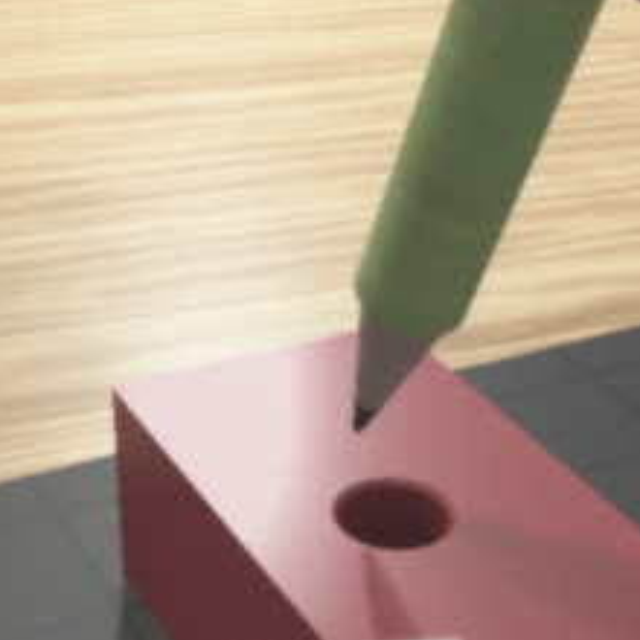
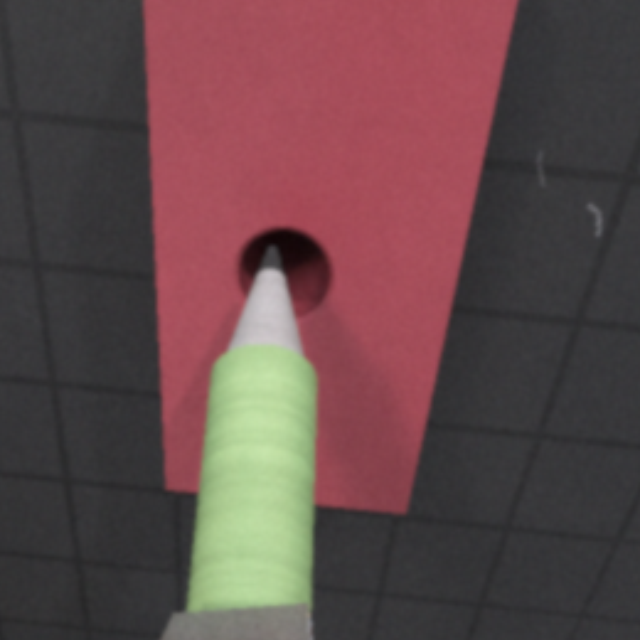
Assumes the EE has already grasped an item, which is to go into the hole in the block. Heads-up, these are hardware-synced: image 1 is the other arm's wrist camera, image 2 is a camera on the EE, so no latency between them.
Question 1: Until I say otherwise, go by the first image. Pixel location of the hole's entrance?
[394, 512]
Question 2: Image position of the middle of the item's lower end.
[357, 429]
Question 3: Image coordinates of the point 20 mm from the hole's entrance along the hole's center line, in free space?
[402, 405]
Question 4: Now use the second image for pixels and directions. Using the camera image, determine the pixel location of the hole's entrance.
[283, 278]
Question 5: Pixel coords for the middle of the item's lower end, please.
[272, 250]
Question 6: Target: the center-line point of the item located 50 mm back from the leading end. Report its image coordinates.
[257, 487]
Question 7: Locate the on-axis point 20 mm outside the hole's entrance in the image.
[274, 326]
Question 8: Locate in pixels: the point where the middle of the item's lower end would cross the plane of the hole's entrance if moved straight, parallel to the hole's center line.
[277, 226]
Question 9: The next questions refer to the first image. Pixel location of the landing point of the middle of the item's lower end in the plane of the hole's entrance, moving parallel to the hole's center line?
[354, 484]
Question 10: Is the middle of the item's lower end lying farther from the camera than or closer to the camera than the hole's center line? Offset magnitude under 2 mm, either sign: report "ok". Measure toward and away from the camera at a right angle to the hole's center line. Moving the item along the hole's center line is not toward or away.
Farther
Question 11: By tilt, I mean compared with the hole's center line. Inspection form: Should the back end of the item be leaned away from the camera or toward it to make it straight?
The back end should be leaned 15° away from the camera.
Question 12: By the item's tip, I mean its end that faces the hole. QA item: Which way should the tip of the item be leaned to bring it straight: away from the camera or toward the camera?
The tip should be leaned 15° toward the camera.
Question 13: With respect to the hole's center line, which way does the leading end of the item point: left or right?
Left
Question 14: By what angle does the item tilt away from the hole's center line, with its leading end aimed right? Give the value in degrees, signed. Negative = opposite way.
-13
